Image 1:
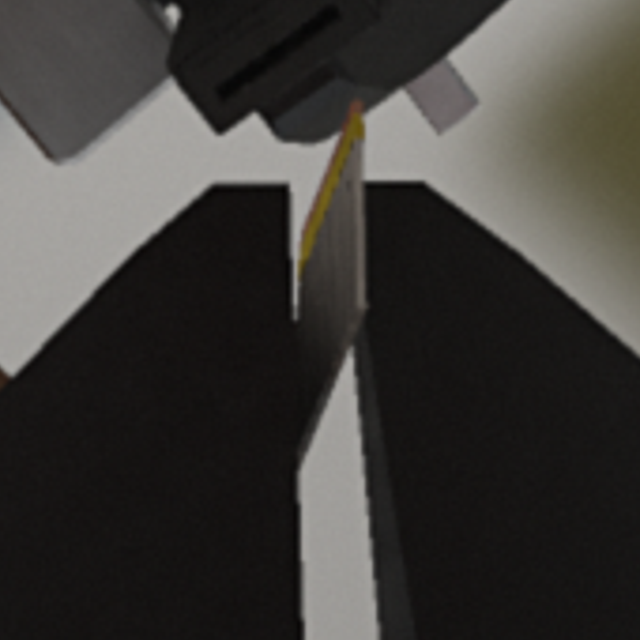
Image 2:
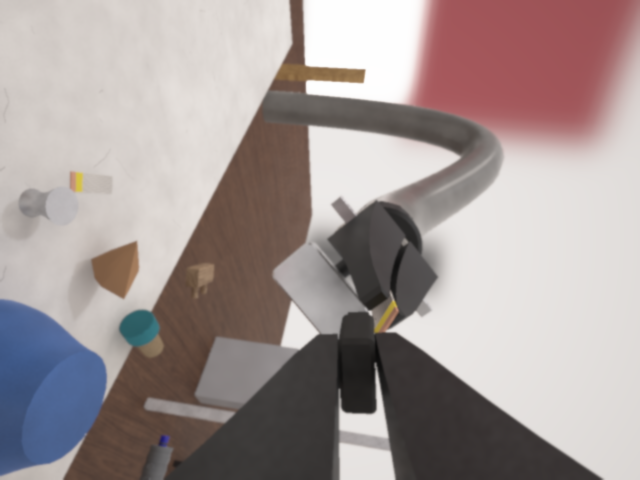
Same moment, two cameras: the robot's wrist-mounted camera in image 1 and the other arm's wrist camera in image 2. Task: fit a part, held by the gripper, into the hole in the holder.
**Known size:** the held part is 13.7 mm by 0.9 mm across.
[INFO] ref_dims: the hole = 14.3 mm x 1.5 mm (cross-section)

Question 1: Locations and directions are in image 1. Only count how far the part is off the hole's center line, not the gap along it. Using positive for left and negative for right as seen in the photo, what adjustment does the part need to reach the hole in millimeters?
+5.0 mm
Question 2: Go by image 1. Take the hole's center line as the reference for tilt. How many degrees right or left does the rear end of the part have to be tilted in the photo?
2° right.
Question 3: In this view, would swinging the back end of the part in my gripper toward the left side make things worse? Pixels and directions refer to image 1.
Yes
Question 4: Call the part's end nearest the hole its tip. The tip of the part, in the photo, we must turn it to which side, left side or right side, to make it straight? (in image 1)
left
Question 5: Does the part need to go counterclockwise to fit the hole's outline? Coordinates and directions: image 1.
No
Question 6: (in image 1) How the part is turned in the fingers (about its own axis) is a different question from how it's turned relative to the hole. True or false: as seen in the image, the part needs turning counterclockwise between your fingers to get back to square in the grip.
True
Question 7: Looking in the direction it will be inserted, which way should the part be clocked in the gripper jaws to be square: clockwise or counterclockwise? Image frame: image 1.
Counterclockwise
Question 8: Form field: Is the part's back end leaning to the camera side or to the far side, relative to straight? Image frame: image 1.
The back end leans 3° to the camera side.
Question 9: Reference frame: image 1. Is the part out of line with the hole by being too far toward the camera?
No
